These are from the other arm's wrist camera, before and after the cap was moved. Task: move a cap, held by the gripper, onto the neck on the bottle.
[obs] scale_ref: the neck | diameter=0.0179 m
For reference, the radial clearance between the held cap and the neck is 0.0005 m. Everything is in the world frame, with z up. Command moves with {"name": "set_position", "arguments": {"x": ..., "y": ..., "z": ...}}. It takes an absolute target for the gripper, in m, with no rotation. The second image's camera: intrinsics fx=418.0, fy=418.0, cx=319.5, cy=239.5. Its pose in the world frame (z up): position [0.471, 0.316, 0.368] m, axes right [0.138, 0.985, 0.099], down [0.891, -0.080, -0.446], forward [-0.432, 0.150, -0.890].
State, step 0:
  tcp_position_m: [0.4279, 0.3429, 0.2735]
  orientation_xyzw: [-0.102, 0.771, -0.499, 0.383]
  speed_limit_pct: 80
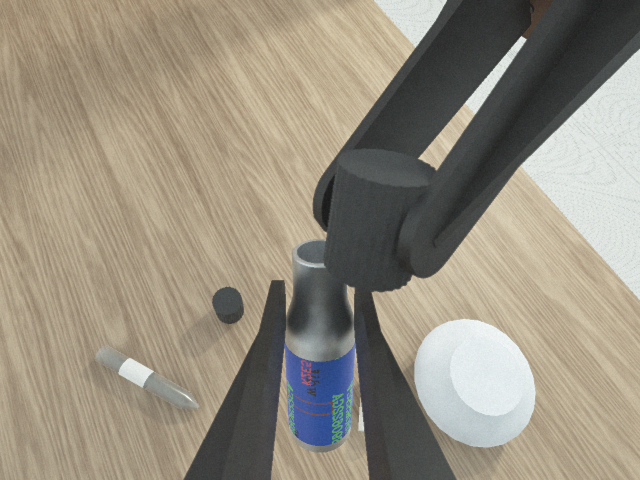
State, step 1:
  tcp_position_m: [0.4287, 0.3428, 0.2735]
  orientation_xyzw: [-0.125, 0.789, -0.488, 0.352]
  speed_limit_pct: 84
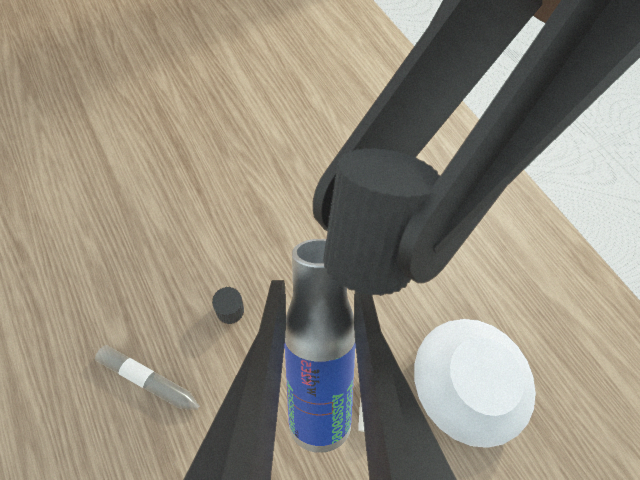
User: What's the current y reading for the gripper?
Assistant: 0.3428 m
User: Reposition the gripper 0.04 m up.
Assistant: {"name": "set_position", "arguments": {"x": 0.4287, "y": 0.3428, "z": 0.3135}}
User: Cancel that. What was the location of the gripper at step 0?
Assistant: [0.4279, 0.3429, 0.2735]
